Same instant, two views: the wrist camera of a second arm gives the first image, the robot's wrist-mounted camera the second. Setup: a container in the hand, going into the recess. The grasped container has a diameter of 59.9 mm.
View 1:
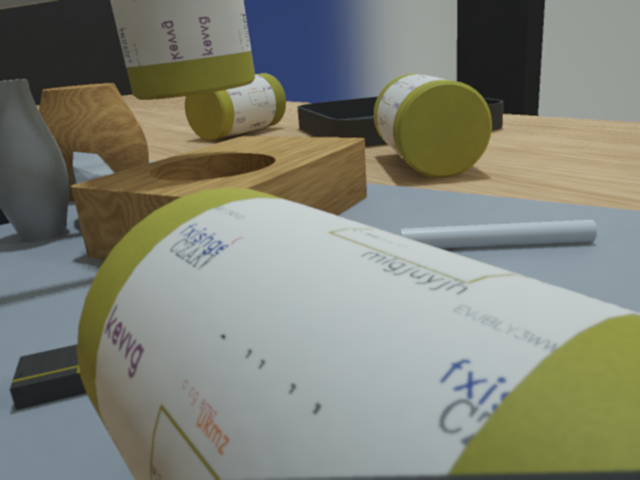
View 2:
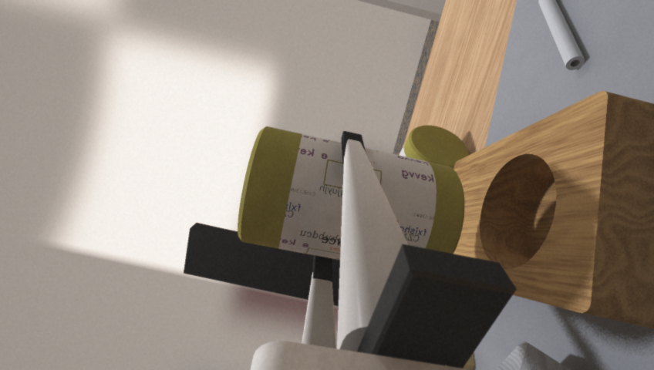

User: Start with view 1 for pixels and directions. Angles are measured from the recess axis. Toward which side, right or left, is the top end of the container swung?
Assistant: left

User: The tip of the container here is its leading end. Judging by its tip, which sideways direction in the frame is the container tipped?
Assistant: Right

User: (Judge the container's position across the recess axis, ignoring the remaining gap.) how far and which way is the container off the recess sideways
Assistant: 3 mm left

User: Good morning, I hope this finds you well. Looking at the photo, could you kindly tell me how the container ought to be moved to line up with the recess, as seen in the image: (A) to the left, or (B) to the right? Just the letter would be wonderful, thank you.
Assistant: B

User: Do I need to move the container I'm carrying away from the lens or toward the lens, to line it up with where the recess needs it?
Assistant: I need to move it toward the lens.

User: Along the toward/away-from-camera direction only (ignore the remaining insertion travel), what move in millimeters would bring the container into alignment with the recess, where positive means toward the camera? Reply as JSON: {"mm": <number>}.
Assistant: {"mm": 15}

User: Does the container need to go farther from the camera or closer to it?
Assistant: Closer to the camera, by 15 mm.
